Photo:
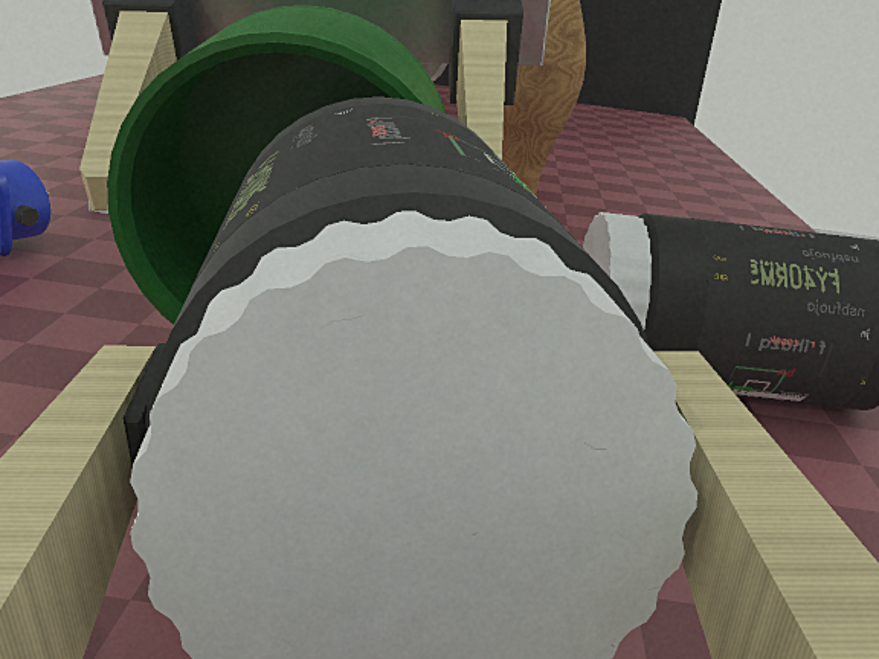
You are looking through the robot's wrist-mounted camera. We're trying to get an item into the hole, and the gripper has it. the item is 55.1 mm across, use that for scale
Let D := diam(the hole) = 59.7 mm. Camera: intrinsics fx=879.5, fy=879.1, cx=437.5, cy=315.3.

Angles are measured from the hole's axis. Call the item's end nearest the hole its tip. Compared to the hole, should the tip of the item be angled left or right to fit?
Right.
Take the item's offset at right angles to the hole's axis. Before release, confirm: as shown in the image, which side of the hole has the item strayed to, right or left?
Right
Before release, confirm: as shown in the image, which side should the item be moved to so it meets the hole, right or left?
Left
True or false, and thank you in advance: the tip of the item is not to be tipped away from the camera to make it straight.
True
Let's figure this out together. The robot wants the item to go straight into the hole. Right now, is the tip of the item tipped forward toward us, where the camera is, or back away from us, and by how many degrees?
Back away from us, 5.5 degrees.
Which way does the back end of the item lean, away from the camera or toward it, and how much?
Toward the camera, 5.5 degrees.
